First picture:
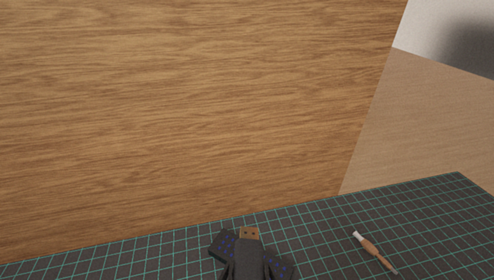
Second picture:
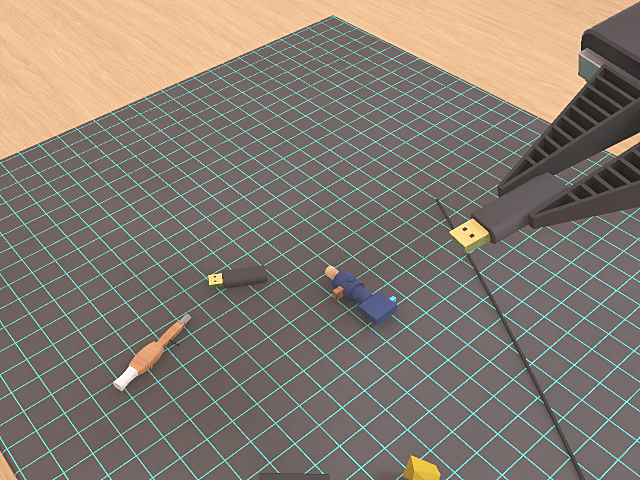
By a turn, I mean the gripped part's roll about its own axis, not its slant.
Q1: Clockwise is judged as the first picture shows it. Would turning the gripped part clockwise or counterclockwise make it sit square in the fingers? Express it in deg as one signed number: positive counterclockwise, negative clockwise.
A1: 7
